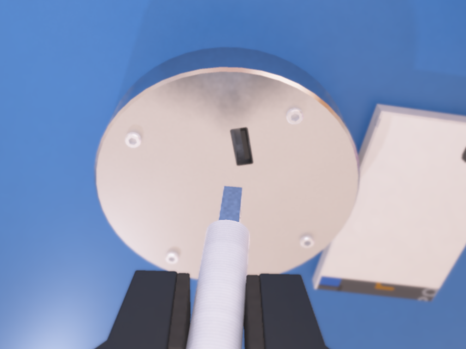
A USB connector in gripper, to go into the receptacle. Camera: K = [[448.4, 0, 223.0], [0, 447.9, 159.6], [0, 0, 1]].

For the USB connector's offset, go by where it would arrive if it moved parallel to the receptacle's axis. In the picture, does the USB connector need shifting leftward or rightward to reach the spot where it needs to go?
It needs shifting rightward.
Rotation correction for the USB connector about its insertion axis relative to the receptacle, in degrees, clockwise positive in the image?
-11
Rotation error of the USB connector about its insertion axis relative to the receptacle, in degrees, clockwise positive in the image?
+11
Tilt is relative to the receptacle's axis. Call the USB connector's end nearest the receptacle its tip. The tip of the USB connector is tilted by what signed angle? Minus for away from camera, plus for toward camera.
+5°
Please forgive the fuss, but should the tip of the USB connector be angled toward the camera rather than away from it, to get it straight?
No
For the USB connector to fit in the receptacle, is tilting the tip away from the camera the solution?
Yes
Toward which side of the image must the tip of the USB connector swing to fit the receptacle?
Left
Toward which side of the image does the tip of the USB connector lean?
Right
